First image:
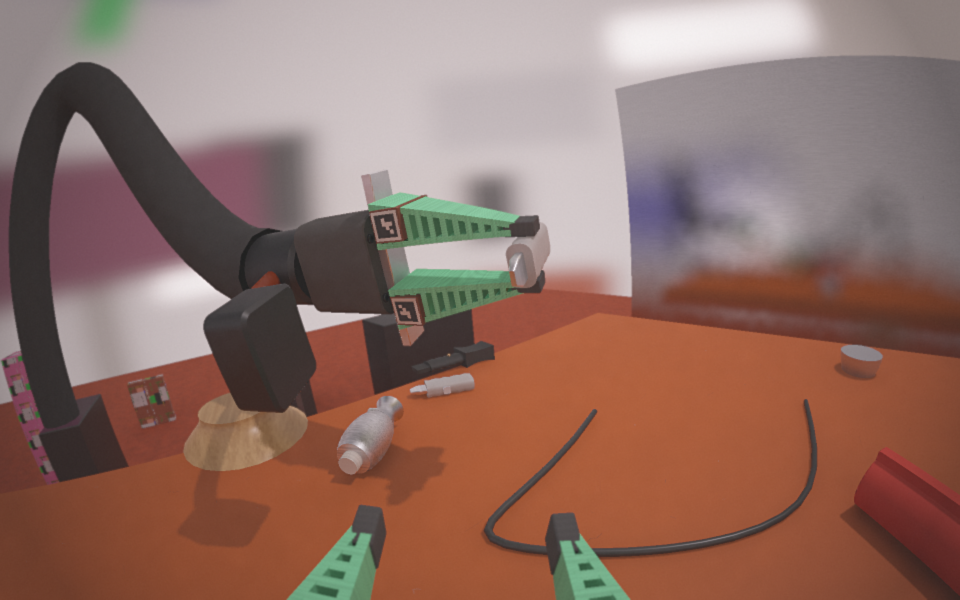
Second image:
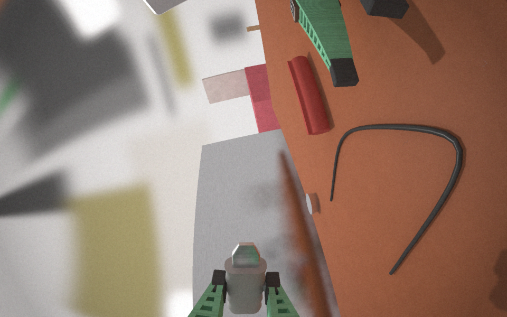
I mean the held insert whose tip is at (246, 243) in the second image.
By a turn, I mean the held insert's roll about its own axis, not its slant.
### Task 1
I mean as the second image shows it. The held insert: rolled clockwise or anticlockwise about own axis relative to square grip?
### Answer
Anticlockwise
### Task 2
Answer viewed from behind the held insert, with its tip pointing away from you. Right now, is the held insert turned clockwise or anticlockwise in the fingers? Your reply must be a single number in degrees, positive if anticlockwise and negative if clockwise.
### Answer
-4
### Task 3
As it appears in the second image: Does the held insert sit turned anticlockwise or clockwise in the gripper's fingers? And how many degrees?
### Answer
4° anticlockwise
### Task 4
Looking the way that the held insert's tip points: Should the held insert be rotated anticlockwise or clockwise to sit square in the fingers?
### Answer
Anticlockwise
